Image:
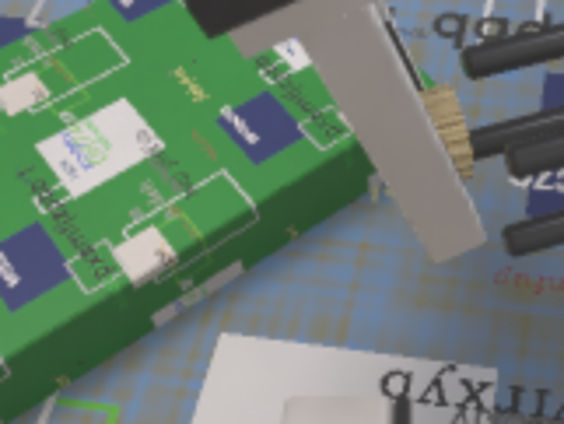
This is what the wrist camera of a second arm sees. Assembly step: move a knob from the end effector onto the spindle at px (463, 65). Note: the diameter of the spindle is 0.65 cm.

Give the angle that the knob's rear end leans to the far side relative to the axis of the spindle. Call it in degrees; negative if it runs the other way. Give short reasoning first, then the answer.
If it were straight, the knob would be seen about 79° from end-on
It's seen about 82° from end-on
Its rear end leans 82 - 79 = 3° to the far side, so its leading end points to the near side
Answer: 3
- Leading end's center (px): (459, 130)
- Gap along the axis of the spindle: 3.0 mm
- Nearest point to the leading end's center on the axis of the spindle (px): (448, 68)
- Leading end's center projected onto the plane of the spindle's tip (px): (474, 126)
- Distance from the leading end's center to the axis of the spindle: 12.3 mm
